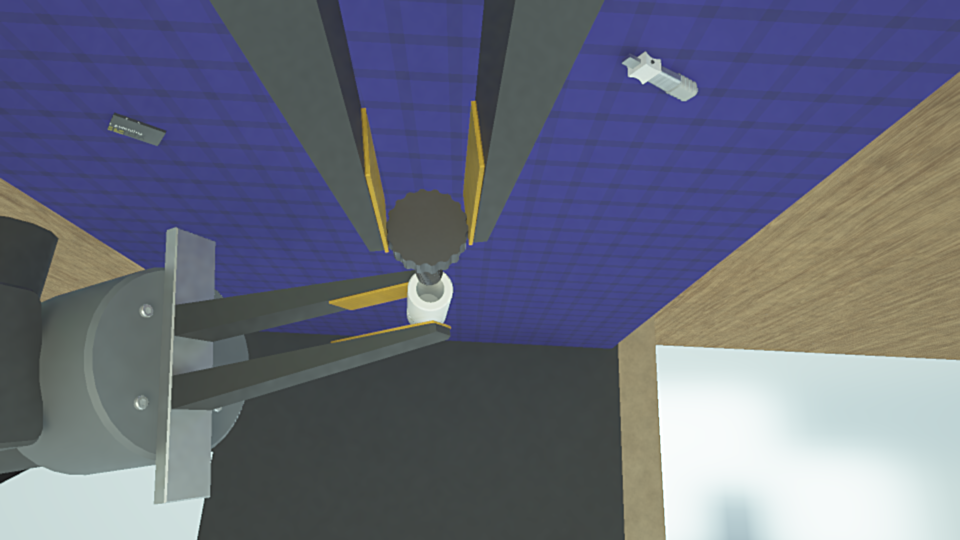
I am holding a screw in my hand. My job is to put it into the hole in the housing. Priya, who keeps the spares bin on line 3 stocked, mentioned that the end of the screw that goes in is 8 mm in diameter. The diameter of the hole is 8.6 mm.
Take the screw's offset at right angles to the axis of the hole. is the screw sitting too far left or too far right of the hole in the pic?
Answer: too far left
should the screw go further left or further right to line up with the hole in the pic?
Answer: further right
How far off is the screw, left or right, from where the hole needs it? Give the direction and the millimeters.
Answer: 0.9 mm left
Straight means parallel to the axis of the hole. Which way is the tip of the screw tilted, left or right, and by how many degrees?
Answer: Right, 3 degrees
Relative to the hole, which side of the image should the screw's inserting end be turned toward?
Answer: Left
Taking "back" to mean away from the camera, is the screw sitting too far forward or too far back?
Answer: too far back
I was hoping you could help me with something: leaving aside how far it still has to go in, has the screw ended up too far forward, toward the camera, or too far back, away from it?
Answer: back
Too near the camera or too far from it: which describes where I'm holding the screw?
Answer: Too far from it.
